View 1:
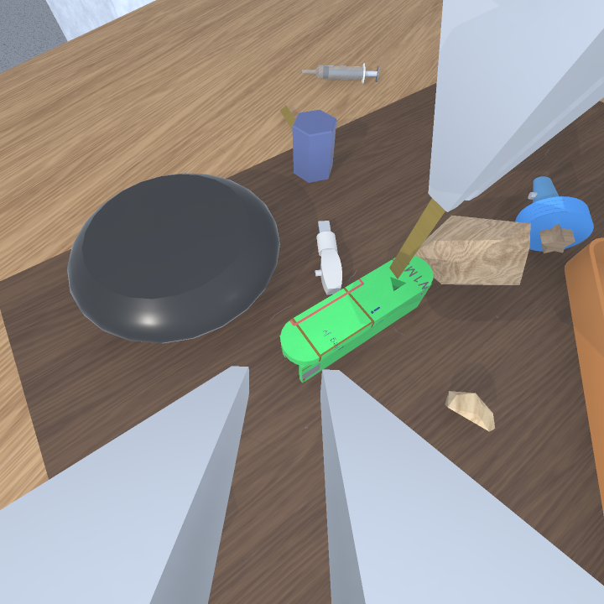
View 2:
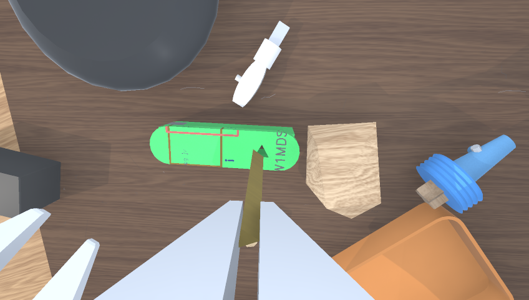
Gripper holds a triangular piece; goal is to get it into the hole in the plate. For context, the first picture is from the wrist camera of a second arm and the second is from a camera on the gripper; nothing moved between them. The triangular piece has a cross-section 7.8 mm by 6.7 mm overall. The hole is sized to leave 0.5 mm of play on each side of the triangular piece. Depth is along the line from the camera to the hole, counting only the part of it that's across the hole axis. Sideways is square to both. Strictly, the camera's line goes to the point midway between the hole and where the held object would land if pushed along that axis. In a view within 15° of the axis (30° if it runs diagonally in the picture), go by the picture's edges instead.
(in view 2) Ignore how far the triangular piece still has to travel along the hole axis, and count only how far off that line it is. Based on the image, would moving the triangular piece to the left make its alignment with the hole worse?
Yes
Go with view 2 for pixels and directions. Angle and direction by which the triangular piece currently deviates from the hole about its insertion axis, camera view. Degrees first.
24° counterclockwise
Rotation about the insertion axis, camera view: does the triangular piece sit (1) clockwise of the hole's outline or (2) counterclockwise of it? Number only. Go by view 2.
2
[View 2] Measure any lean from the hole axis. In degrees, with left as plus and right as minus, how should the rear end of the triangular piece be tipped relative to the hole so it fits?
+4°
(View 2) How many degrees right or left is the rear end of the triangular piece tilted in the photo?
4° right.
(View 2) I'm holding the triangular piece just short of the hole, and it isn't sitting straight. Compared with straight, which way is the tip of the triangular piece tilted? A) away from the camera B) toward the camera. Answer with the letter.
B
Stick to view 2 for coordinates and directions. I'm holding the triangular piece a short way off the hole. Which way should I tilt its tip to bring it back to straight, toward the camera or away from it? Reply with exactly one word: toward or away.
away
